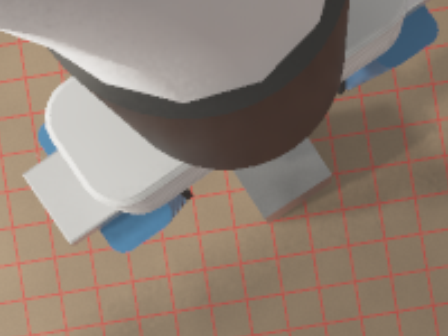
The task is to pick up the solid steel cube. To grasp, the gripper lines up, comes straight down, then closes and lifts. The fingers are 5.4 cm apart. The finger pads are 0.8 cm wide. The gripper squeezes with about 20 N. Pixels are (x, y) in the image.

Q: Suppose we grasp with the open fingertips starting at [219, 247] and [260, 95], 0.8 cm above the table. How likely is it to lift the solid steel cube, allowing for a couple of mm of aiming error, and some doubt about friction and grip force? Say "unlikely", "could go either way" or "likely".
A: unlikely
